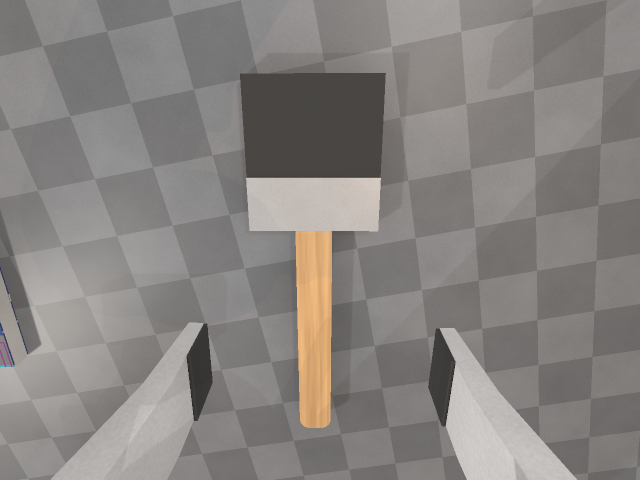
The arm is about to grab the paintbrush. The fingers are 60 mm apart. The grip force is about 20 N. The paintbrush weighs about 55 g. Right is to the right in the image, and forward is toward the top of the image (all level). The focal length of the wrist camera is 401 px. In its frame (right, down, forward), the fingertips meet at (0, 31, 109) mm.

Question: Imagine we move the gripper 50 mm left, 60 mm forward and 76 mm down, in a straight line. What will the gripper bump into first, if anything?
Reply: Nothing

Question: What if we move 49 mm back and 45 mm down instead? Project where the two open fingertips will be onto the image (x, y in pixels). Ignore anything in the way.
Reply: (250, 387) and (393, 391)

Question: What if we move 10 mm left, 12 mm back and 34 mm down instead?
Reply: (211, 324) and (377, 328)

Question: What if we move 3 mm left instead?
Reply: (199, 353) and (421, 358)

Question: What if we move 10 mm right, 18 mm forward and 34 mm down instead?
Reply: (262, 246) and (442, 249)

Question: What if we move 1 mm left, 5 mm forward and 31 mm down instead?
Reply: (231, 285) and (408, 289)
